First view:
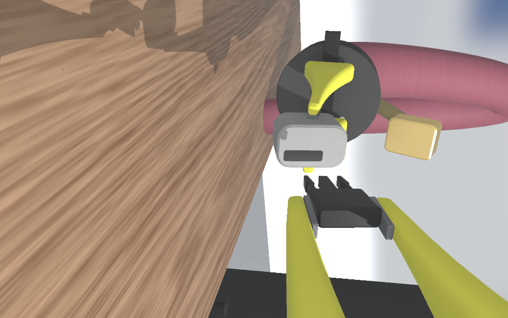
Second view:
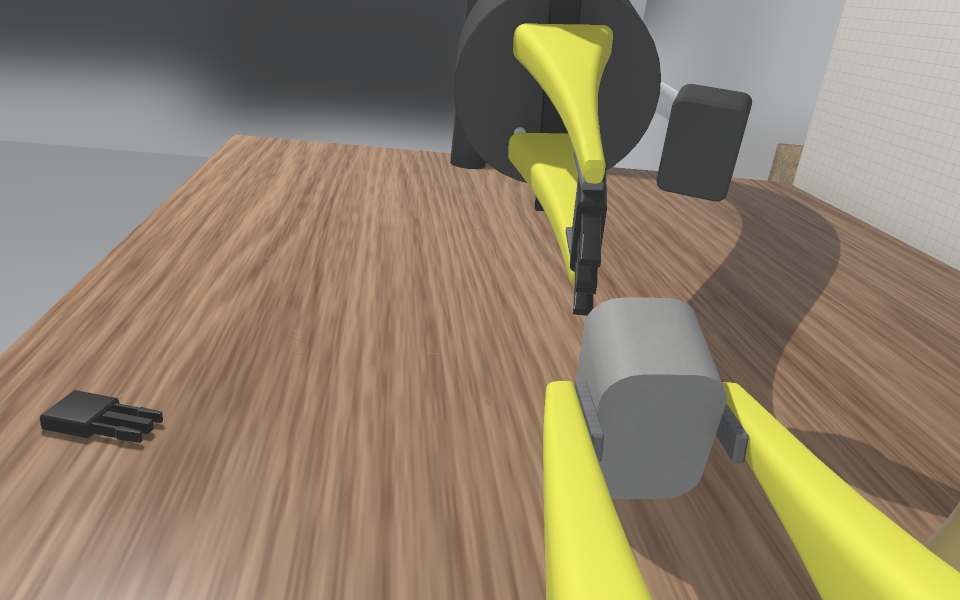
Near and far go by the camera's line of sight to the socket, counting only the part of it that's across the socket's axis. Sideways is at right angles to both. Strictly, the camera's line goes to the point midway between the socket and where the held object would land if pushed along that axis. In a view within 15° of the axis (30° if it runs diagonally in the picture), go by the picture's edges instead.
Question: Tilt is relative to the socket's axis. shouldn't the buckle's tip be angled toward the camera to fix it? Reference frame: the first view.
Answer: yes
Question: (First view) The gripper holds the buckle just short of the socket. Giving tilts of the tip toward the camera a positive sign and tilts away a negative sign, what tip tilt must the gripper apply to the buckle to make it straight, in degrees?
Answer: +7°
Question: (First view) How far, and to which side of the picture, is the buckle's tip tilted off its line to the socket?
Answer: 4° to the left
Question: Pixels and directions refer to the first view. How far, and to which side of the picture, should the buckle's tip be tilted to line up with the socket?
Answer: 4° to the right
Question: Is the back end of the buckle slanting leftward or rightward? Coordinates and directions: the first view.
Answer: It slants rightward.
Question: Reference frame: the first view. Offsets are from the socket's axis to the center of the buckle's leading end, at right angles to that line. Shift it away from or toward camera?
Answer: Toward
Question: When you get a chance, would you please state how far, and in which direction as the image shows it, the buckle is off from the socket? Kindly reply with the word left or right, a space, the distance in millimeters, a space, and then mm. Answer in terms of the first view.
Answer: right 3.5 mm
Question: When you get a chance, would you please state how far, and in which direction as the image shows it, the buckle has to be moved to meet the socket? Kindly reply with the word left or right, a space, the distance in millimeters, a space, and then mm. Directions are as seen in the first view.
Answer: left 3.5 mm
